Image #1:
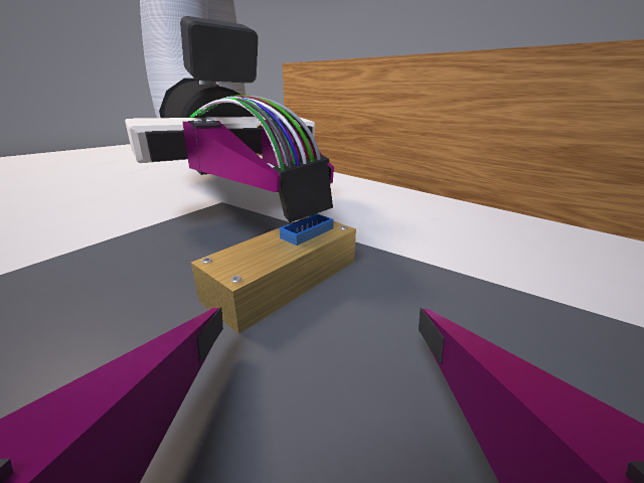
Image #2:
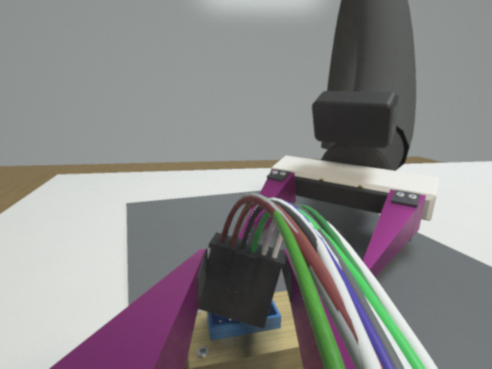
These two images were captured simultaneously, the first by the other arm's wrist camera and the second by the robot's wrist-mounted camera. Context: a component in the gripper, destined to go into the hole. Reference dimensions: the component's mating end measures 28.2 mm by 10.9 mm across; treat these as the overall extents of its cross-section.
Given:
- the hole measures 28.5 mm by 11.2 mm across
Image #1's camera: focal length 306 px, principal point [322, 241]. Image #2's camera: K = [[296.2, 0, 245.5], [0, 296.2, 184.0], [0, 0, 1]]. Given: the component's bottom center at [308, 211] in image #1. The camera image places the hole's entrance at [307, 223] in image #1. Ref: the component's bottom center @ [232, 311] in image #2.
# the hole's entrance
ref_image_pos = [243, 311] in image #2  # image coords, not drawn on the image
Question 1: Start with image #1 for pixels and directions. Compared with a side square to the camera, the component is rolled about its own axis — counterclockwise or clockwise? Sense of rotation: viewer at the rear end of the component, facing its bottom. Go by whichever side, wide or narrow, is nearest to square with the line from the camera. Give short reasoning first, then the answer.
Across its bottom, its midline runs from [286, 219] to [329, 204]
Square to the camera, that would run from [285, 215] to [332, 207]
So it's rolled about 18° counterclockwise
So: counterclockwise
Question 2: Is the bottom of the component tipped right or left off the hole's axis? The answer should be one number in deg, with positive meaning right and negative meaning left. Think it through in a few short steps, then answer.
Bottom at [308, 211]
20 mm back along its center line: [303, 180]
If it were straight, that would be at [308, 178]
The difference has a component of 5.3 px left
At about 1.79 px/mm, that's 5.3 / 1.79 = 3.0 mm
Its rear end leans asin(3.0 / 20) = 9° that way, so its bottom points right
So: 9
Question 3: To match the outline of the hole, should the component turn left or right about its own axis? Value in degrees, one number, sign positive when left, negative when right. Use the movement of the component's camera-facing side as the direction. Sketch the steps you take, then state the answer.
Across its bottom, its midline runs from [286, 219] to [329, 204]
Matched to the hole, that would run from [291, 222] to [324, 201]
So it's rolled about 24° left
So: -24
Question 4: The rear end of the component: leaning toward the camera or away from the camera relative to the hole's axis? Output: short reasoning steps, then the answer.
If it were straight, the component would be seen about 69° from end-on
It's seen about 62° from end-on
Its rear end leans 69 - 62 = 7° toward the camera, so its bottom points away from the camera
So: toward
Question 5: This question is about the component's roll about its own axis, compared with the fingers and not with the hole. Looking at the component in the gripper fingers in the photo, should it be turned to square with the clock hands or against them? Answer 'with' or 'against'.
against
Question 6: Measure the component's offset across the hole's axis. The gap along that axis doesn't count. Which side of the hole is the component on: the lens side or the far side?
the far side
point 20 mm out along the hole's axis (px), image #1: [307, 189]
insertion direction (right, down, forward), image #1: [-0.01, 0.90, 0.44]
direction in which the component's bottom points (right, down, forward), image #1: [0.13, 0.82, 0.56]
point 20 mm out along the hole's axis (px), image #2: [244, 271]
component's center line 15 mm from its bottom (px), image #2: [240, 279]
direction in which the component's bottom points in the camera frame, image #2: [-0.22, 0.95, 0.23]
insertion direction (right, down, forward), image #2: [-0.03, 0.96, 0.28]
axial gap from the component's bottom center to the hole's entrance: 4.5 mm
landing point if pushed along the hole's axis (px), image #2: [232, 320]
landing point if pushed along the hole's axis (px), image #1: [308, 218]
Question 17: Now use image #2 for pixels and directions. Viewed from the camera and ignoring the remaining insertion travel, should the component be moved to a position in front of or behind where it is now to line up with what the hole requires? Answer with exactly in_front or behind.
behind
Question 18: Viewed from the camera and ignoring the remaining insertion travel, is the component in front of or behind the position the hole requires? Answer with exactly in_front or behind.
in_front
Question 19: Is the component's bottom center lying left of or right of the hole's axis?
left
